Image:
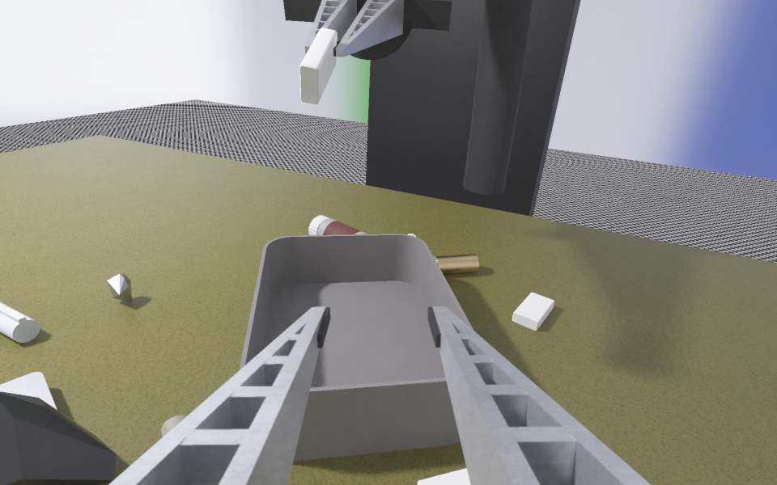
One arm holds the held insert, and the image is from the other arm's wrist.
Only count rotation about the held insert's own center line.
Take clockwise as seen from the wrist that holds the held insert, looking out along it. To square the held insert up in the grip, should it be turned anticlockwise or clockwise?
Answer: Clockwise
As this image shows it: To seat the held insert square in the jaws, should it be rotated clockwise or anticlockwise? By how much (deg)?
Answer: 8° anticlockwise
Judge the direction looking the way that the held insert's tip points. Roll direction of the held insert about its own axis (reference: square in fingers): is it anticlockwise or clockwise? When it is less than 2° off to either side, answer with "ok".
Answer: Anticlockwise
